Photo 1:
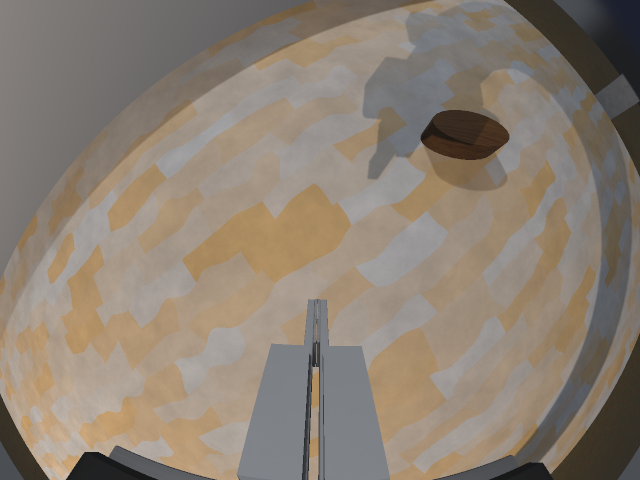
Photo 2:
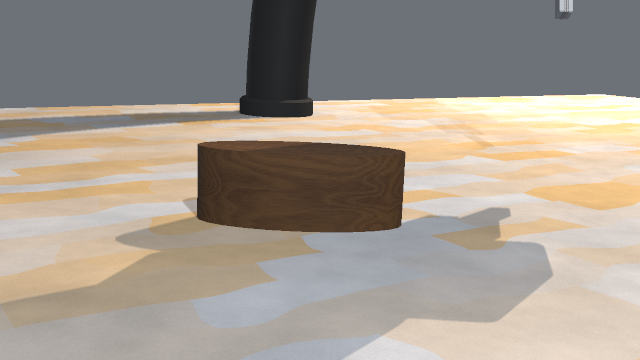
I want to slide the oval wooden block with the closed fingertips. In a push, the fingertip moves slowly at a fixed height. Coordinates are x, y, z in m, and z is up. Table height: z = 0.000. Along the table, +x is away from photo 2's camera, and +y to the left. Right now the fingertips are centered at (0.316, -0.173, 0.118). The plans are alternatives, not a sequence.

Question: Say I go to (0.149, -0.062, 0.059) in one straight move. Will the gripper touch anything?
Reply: No.

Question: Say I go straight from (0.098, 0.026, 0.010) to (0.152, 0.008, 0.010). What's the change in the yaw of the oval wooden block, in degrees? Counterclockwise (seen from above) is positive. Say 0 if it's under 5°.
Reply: 0

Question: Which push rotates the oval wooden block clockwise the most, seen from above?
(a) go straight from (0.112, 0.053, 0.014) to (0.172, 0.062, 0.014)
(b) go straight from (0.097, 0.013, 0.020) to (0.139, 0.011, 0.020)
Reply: (a)
